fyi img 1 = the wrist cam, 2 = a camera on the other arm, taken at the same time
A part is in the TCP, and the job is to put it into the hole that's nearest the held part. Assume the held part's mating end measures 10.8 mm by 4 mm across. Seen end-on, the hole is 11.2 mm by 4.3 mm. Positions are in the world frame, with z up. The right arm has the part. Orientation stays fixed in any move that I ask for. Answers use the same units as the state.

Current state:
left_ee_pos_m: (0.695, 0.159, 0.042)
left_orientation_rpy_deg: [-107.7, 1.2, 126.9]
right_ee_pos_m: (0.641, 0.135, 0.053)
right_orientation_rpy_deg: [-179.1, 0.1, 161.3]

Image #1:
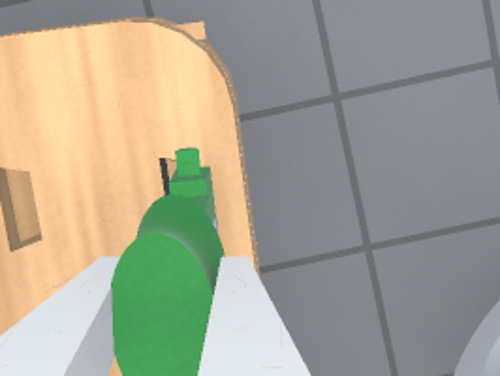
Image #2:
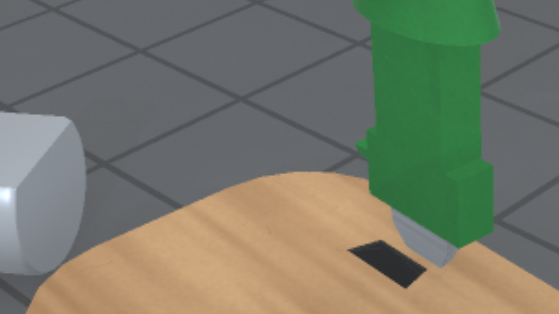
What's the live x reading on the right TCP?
0.641
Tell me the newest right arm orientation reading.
[-179.1, 0.1, 161.3]
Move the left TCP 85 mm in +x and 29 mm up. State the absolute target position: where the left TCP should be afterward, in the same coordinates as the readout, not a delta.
(0.780, 0.159, 0.071)
